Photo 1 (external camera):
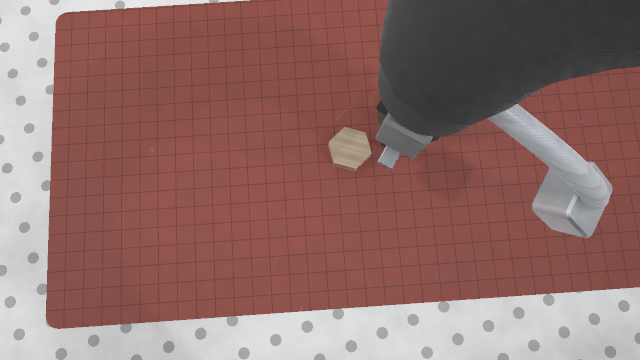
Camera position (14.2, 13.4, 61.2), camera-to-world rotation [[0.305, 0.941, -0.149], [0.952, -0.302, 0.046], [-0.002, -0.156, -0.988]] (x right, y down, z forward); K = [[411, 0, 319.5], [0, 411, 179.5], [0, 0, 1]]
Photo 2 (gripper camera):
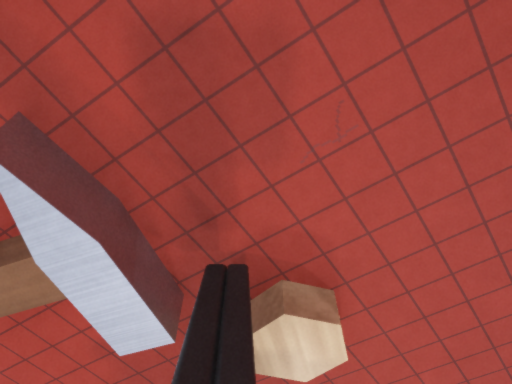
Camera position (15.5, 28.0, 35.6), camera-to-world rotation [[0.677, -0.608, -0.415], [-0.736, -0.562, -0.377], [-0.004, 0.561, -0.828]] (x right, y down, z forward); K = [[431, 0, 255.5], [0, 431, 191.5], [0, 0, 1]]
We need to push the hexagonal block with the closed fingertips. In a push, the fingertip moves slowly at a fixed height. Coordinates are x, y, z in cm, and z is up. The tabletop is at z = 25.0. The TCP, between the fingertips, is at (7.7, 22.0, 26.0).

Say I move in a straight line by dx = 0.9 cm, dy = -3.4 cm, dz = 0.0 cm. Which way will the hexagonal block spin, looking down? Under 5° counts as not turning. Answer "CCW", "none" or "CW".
CW

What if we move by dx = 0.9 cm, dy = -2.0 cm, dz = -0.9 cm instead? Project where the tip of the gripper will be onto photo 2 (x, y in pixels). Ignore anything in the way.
(292, 274)
